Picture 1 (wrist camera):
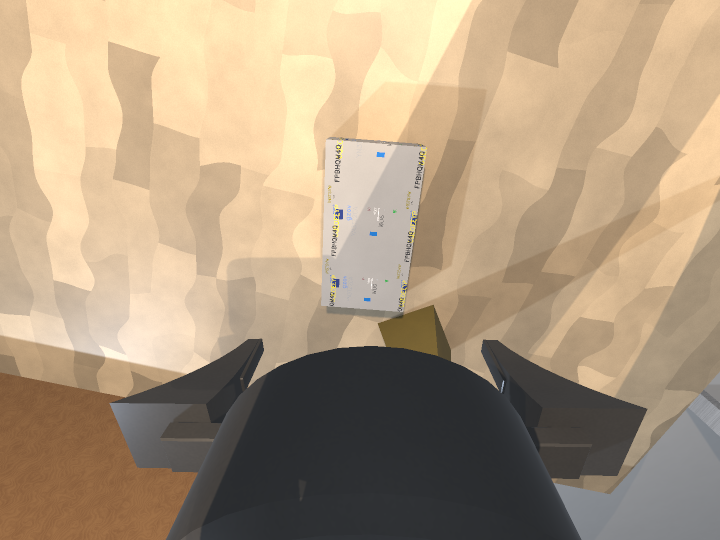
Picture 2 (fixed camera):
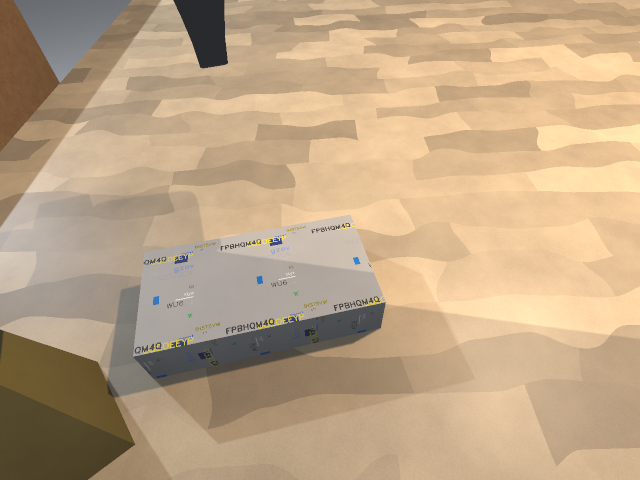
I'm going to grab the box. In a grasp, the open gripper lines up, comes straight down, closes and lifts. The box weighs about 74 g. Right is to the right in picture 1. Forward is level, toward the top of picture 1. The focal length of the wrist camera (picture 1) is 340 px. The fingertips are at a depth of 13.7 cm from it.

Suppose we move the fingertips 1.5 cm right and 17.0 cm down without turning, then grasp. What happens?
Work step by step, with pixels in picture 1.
Open fingertips: [337, 224] and [440, 223]
Their height above the table: 0.5 cm
Way in: a finger hits the box at [333, 236].
Answer: A finger hits the box on the way in.

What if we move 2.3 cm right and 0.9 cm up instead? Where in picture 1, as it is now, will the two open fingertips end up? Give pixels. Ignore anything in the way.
[315, 359] and [549, 361]

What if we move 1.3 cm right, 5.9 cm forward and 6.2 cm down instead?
[311, 171] and [489, 169]

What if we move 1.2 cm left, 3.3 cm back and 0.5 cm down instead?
[249, 396] and [441, 398]

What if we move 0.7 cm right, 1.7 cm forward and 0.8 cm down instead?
[281, 299] and [499, 299]

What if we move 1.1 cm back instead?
[266, 366] and [477, 367]

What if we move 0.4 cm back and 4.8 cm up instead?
[215, 461] and [531, 466]

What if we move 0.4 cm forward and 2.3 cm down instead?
[276, 306] and [468, 306]

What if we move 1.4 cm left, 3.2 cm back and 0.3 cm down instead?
[242, 396] and [436, 398]
